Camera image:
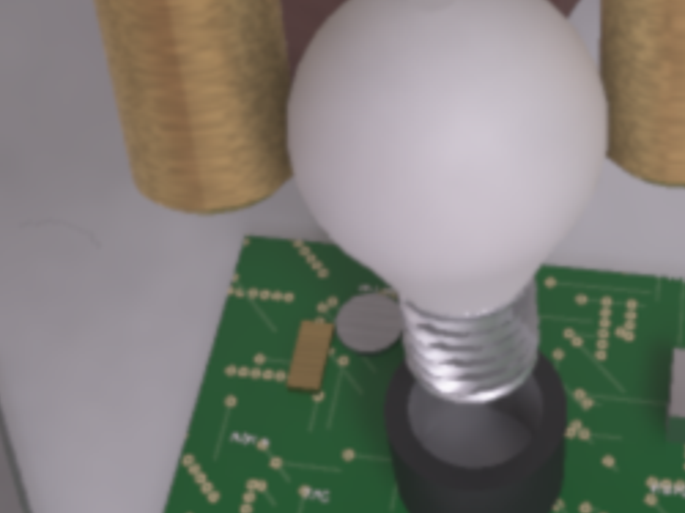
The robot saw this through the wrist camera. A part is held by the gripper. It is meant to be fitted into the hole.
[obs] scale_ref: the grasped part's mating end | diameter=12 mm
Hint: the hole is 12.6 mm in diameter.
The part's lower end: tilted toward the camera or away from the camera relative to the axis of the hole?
toward
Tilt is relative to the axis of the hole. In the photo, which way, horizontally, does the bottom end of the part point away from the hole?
Right
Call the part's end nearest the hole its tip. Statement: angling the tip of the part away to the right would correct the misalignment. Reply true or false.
false
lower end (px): (473, 353)
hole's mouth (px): (475, 406)
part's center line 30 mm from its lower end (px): (443, 91)
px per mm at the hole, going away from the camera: 9.4
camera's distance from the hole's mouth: 12.7 cm
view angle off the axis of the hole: 29°
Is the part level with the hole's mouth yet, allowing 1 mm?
no
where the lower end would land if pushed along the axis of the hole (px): (475, 397)
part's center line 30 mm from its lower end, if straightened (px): (459, 135)
